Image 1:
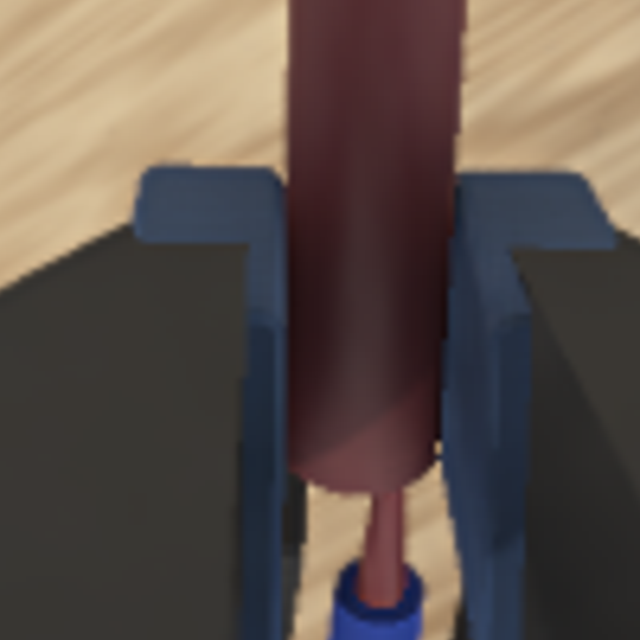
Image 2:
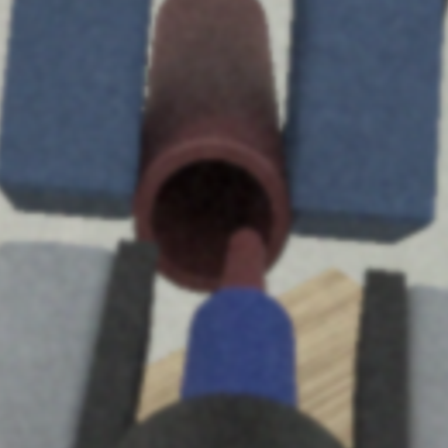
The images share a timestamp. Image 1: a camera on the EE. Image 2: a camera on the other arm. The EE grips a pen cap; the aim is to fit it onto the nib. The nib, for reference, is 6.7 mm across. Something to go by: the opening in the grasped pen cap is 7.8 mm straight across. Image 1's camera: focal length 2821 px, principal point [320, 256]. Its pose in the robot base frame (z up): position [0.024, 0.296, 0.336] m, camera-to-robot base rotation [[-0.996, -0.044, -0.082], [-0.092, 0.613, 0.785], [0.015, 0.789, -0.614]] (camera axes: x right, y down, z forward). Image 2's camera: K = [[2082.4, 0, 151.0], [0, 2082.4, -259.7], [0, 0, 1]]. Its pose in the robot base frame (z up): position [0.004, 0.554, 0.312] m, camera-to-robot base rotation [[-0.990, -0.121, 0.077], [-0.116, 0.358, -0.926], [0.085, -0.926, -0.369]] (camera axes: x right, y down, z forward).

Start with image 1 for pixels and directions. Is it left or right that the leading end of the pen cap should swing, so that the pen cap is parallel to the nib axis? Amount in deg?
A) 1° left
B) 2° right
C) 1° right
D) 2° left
D
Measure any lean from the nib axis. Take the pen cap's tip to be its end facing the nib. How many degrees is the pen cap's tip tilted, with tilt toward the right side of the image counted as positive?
2°
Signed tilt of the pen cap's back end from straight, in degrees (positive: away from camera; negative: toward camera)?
+9°
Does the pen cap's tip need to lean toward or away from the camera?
It needs to lean away from the camera.
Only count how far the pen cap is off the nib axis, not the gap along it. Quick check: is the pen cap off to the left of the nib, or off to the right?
It's off to the left.
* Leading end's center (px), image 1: [359, 448]
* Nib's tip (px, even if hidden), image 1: [391, 479]
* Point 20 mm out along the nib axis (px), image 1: [415, 254]
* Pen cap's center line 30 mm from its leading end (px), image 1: [376, 38]
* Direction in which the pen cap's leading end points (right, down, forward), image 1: [-0.02, 0.82, 0.58]
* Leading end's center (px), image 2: [211, 218]
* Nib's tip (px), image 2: [246, 244]
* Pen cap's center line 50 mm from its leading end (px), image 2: [211, 40]
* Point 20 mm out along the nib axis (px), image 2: [253, 112]
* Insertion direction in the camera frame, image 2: [-0.07, 0.23, -0.97]
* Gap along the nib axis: 2.9 mm
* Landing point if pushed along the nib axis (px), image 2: [210, 240]
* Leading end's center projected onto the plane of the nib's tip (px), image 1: [356, 478]
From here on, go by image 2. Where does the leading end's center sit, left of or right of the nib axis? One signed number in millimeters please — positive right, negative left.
-2.2
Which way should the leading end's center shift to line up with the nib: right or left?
Right
